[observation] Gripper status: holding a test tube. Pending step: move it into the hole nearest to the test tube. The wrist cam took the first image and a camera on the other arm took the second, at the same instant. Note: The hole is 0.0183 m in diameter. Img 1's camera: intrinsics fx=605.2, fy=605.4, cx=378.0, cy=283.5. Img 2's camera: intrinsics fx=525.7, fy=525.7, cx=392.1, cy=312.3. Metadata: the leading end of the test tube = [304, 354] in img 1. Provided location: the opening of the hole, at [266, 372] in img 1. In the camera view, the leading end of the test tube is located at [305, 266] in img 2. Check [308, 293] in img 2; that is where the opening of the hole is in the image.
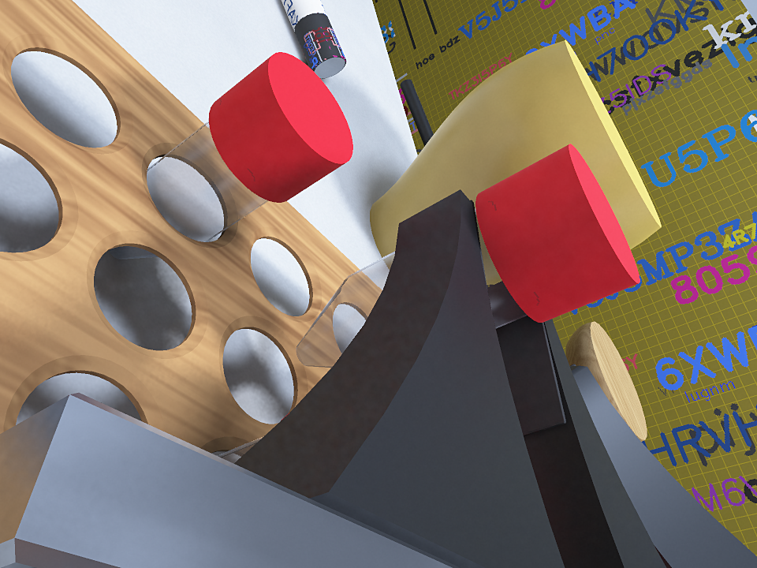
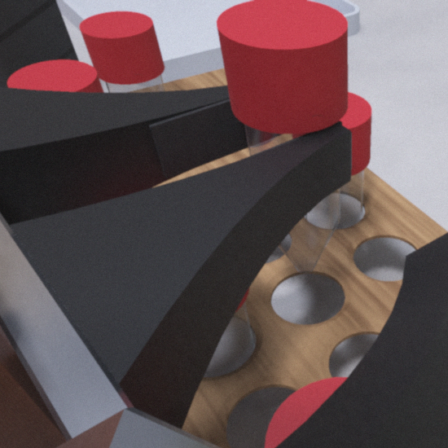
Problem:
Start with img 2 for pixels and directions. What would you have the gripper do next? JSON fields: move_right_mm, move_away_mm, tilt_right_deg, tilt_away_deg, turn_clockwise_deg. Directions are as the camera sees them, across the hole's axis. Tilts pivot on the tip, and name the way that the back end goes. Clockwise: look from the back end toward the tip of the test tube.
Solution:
{"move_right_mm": 0.1, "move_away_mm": 0.1, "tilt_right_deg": 0, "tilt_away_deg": 0, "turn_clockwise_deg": 0}
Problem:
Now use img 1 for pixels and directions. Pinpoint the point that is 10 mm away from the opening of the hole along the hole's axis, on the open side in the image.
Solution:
[308, 352]
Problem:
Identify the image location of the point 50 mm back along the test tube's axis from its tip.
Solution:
[580, 224]
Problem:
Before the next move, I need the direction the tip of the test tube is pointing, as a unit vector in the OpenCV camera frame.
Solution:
[-0.79, 0.40, 0.46]
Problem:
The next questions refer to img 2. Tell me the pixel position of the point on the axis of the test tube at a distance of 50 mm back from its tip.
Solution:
[285, 44]
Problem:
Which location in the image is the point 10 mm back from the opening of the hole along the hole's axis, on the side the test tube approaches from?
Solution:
[305, 264]
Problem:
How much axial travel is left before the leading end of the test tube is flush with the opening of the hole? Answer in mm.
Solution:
9 mm
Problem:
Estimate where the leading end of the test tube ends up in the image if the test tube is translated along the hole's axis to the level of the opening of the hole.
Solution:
[307, 293]
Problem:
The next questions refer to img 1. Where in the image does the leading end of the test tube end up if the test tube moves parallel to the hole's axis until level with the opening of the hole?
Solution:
[266, 372]
